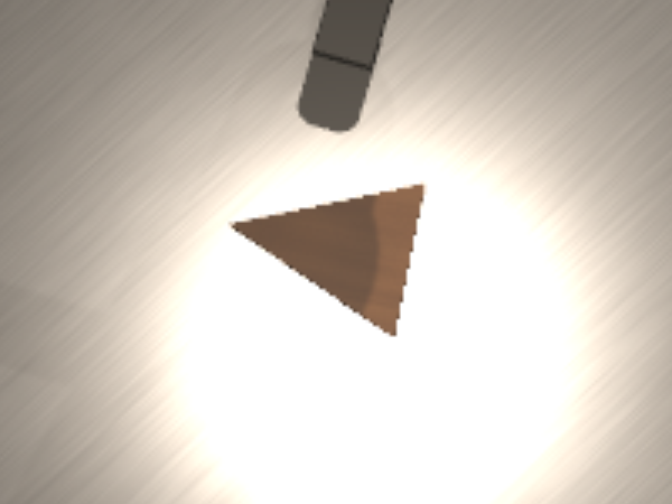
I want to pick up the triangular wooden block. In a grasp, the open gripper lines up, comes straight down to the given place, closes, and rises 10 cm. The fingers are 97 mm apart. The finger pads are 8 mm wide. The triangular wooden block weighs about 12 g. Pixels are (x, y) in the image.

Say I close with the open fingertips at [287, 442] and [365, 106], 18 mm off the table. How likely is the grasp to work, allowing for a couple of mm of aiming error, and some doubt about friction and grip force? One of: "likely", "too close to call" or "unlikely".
too close to call
